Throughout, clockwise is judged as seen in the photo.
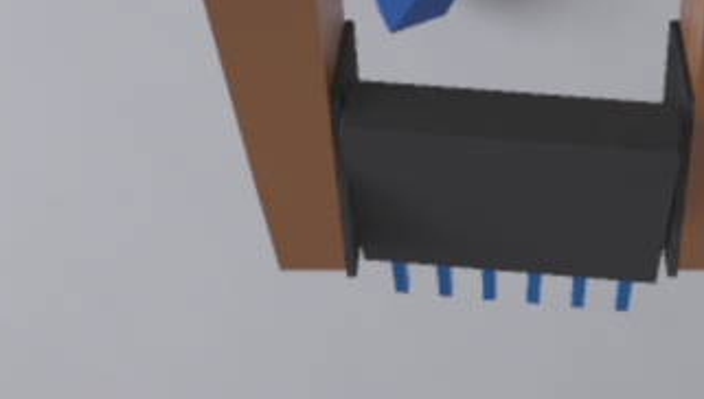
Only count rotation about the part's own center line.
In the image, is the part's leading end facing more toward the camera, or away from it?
Away

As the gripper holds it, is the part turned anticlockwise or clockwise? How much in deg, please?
Clockwise, 5.3 deg
